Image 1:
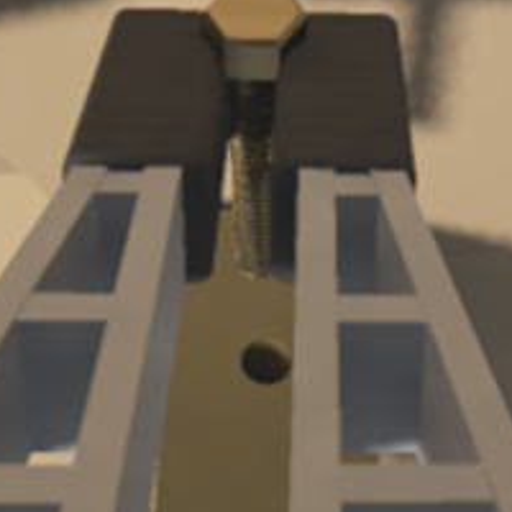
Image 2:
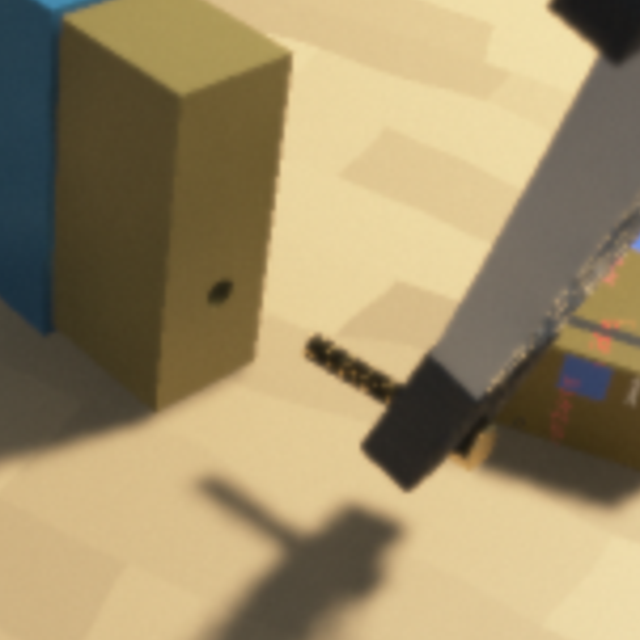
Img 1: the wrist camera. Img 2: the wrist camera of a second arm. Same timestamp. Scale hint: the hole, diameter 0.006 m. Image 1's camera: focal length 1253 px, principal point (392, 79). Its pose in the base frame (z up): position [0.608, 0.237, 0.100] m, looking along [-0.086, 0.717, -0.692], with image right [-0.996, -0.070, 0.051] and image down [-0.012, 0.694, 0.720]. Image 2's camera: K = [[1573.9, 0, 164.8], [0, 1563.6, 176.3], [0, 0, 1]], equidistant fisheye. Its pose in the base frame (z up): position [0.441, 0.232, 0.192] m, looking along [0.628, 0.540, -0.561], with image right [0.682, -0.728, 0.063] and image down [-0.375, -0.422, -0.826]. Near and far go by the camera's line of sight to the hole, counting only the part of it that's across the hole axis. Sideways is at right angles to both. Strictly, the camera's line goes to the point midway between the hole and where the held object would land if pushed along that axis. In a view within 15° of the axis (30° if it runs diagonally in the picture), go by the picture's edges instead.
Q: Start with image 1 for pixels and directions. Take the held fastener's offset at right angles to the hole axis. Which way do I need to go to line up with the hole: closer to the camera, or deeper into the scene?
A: Deeper into the scene.
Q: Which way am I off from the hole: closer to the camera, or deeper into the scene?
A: Closer to the camera.
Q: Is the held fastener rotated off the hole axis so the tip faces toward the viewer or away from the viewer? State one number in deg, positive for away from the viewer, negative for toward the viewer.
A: 1.1
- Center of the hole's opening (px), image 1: (266, 361)
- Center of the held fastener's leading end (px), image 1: (259, 260)
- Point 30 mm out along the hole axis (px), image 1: (301, 198)
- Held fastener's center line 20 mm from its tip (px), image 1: (256, 131)
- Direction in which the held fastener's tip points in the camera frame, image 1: [-0.06, 0.69, 0.72]
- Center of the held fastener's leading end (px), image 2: (311, 345)
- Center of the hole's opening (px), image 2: (219, 293)
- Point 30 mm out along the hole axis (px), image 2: (342, 386)
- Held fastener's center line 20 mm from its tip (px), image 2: (407, 402)
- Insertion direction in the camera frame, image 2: [-0.64, -0.46, 0.61]
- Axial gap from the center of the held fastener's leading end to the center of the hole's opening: 19.7 mm
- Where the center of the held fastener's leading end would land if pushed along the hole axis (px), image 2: (232, 286)
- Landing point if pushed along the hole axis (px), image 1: (240, 362)
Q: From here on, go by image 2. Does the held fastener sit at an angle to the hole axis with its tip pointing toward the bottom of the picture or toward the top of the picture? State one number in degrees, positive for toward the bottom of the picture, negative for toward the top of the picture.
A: 5.3
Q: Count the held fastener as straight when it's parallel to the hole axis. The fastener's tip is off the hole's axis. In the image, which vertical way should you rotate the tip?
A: Up
